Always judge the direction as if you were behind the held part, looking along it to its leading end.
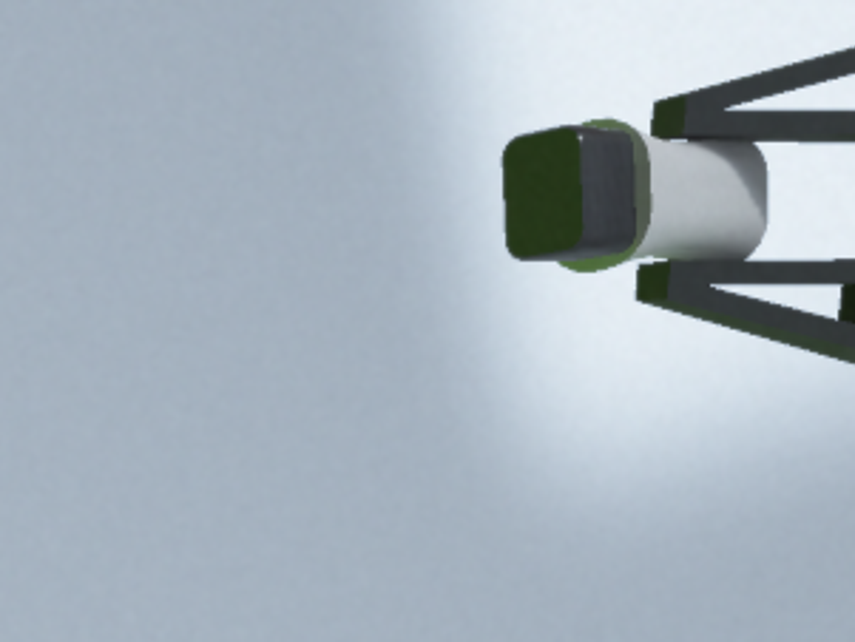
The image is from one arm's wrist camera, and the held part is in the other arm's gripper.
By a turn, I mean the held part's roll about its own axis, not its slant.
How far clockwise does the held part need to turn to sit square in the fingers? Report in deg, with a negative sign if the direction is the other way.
-7

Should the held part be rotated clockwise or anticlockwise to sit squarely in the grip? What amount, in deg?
7 degrees anticlockwise

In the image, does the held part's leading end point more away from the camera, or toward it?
Toward
